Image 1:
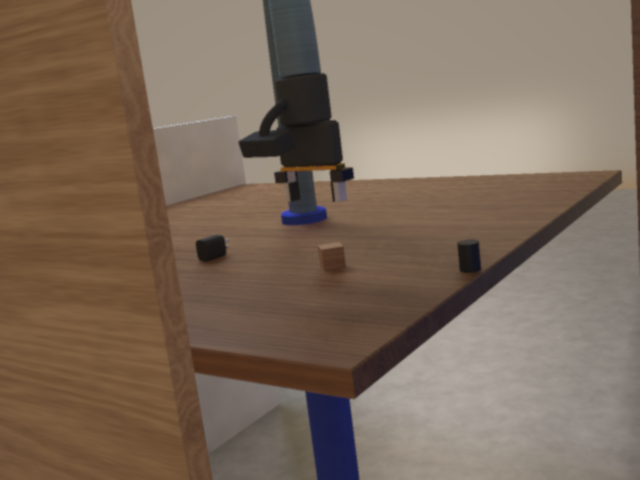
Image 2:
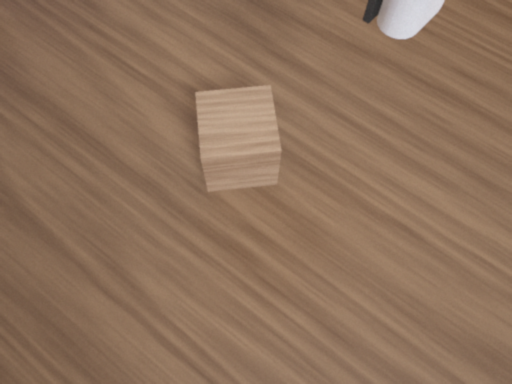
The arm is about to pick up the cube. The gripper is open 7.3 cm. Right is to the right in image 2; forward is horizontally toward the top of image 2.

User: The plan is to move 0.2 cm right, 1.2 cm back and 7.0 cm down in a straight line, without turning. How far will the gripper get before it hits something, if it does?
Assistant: All the way
